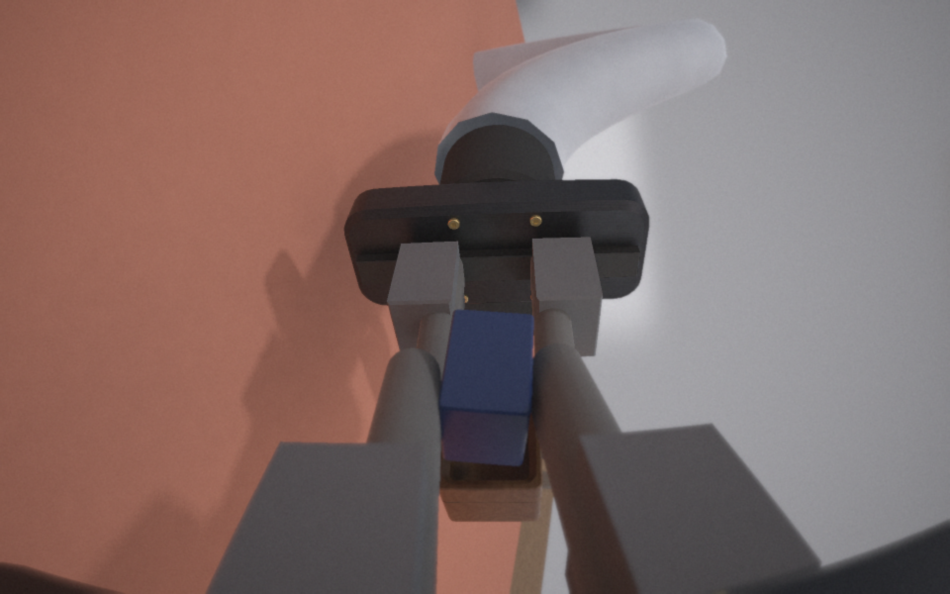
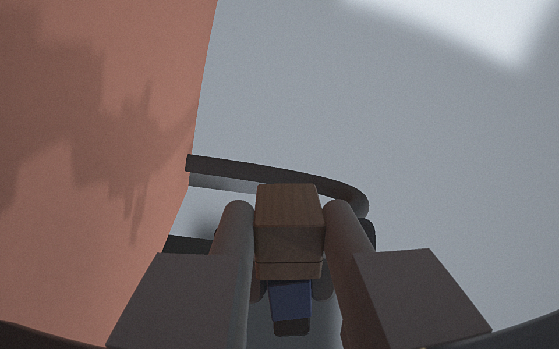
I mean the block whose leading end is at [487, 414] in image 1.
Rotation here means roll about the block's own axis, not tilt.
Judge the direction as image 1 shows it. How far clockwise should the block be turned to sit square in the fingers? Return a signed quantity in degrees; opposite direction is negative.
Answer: -8
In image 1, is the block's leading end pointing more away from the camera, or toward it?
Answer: away
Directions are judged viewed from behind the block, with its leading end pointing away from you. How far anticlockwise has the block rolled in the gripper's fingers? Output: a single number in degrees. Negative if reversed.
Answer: -8
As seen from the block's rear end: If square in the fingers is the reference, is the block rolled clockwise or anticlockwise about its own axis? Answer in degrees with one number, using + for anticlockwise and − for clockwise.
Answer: -8
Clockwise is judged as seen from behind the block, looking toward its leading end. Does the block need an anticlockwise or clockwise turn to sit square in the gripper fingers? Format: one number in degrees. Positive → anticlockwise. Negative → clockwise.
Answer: +8
